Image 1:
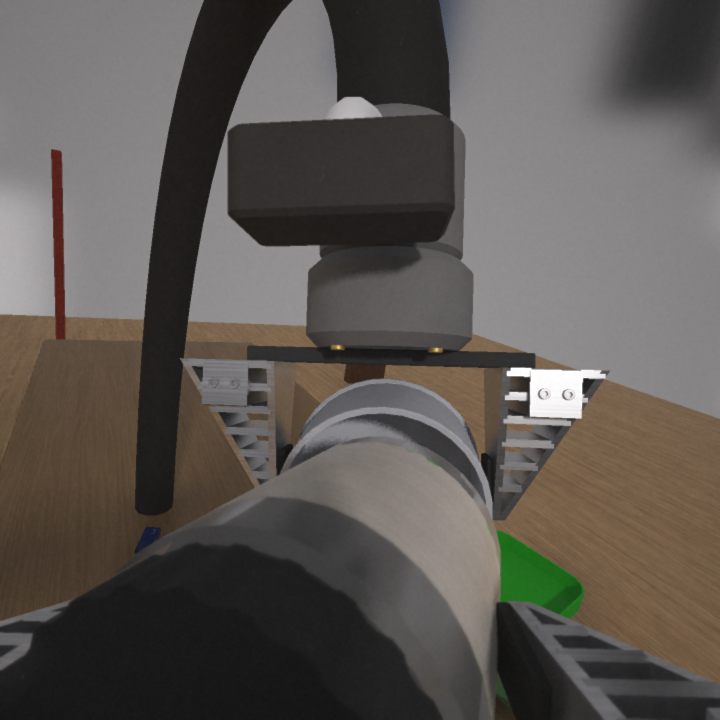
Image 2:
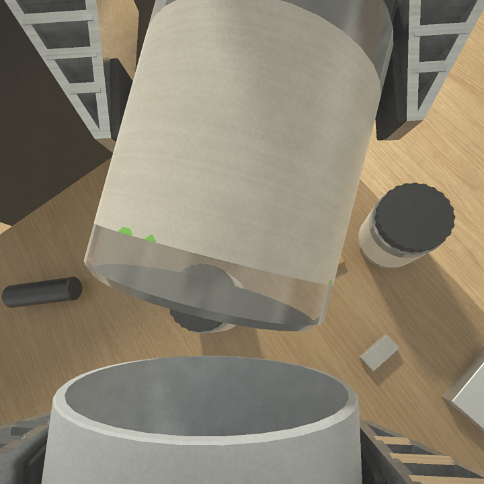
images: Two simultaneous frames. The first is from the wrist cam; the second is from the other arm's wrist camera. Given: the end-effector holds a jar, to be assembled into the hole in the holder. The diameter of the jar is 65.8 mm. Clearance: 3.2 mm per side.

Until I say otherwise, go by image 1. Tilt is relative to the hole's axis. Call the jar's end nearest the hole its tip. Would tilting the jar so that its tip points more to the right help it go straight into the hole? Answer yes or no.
no
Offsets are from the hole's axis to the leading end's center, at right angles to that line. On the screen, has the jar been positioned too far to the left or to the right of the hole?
It has been positioned too far to the right.
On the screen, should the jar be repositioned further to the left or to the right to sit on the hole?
It should be repositioned further to the left.
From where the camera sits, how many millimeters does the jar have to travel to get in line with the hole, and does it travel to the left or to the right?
2.1 mm, to the left
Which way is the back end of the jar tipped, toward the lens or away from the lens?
Toward the lens
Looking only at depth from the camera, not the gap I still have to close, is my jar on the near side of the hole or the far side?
It's on the near side.
